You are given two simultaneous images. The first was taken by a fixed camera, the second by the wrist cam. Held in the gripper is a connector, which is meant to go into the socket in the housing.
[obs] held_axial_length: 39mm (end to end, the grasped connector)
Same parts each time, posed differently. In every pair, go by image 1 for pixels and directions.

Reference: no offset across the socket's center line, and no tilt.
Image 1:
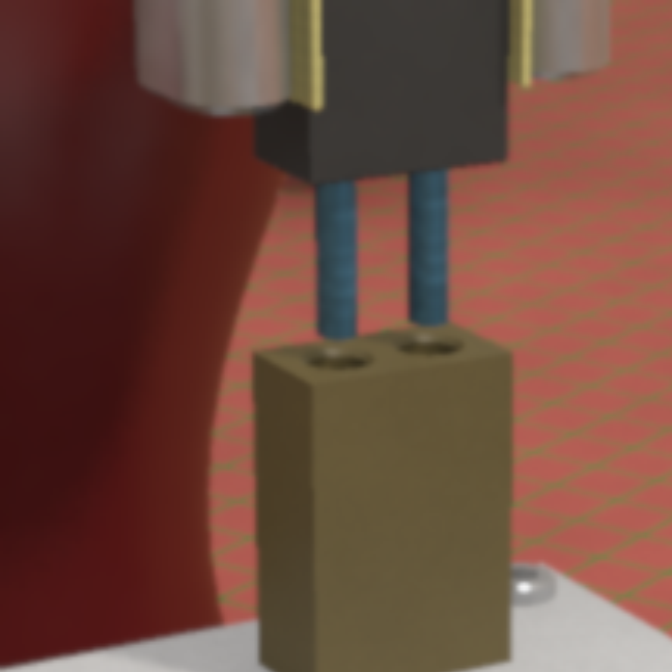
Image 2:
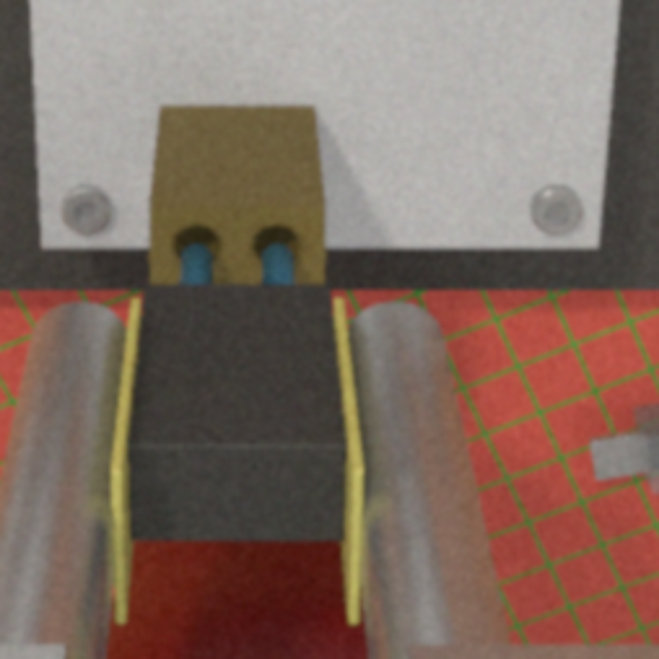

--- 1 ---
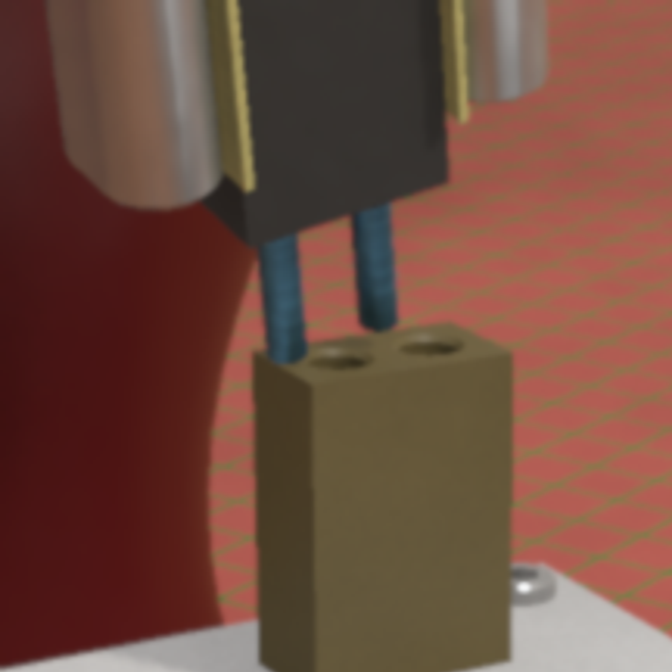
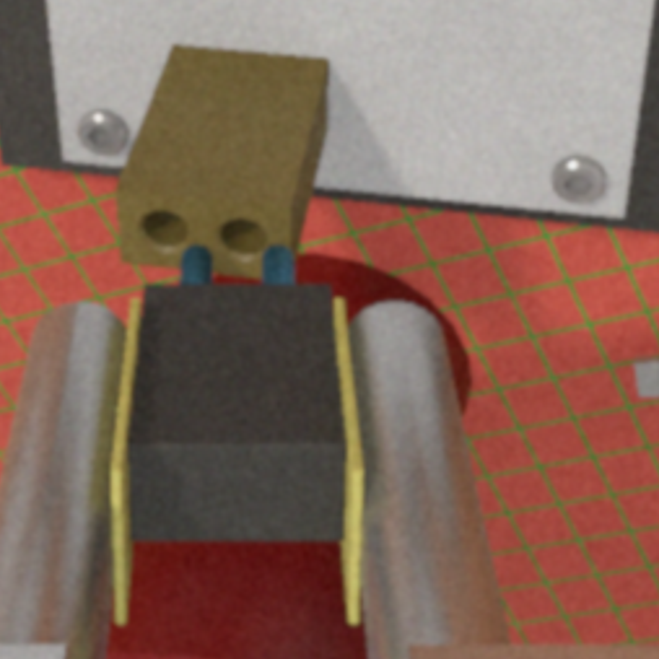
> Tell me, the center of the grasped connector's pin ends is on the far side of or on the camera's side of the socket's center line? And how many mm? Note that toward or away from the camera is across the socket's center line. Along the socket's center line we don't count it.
0.7 mm to the camera's side

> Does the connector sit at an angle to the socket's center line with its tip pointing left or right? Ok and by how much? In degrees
3 degrees right

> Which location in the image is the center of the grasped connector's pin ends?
[333, 336]

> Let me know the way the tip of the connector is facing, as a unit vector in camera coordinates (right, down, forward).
[-0.05, 0.76, 0.64]

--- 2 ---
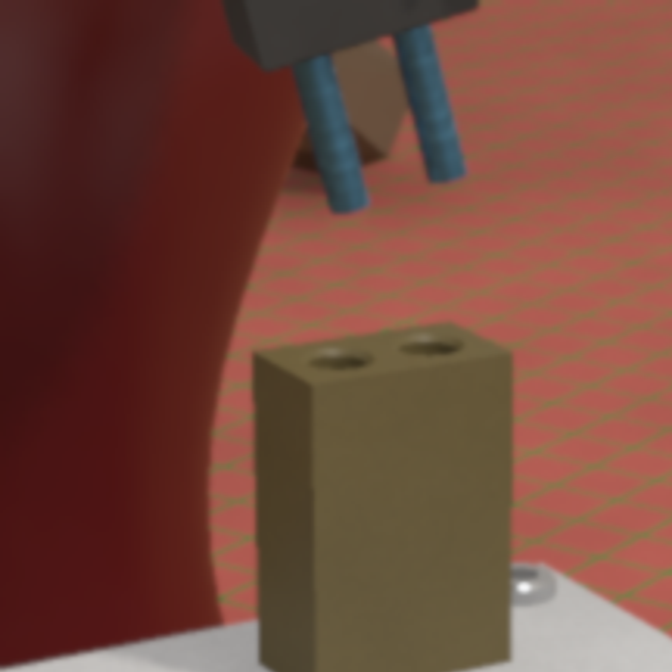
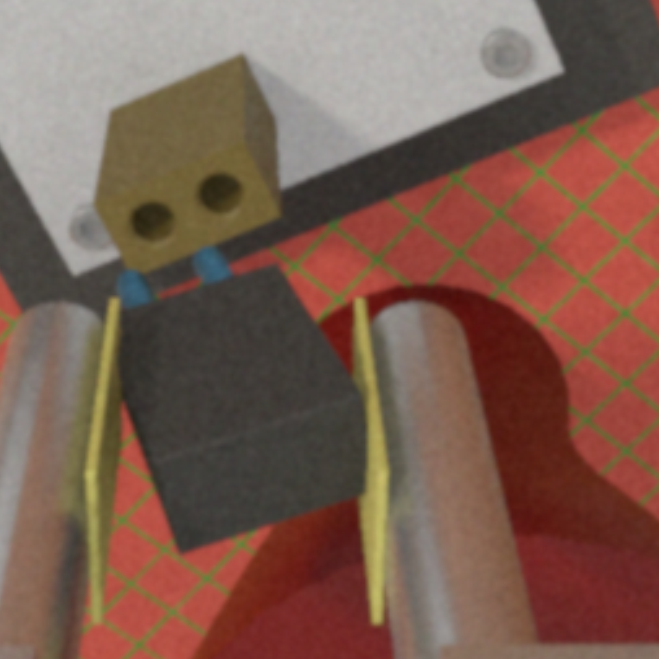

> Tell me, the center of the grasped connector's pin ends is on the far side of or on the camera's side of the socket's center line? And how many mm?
0.8 mm to the far side

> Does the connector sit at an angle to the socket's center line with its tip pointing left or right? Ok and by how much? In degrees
14 degrees right

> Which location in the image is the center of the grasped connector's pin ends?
[399, 191]

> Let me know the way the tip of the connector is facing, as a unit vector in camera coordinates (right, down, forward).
[0.16, 0.86, 0.49]

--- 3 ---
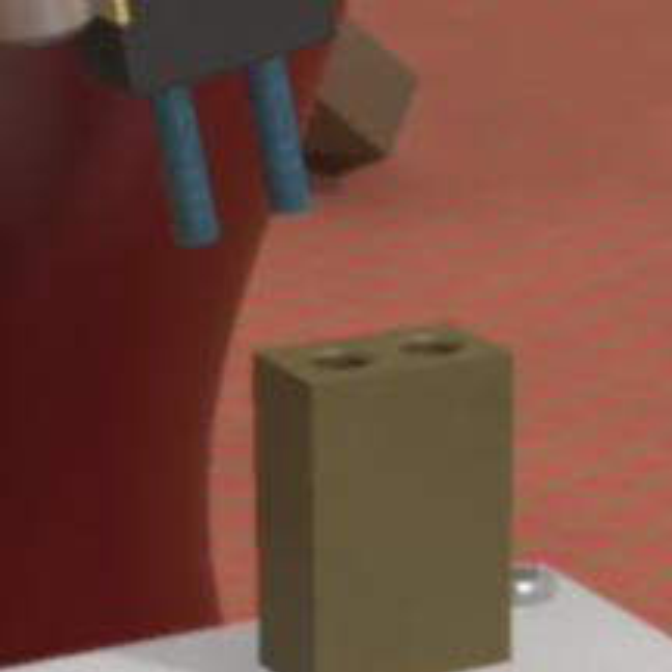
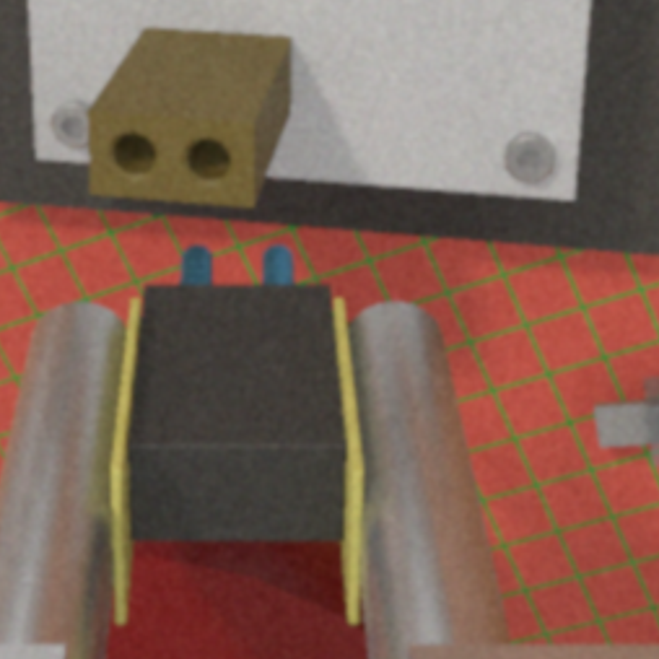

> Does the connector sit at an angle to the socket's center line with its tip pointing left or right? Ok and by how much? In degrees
9 degrees right

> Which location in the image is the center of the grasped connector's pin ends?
[243, 222]

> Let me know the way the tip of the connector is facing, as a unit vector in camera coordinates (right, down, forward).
[0.08, 0.87, 0.48]
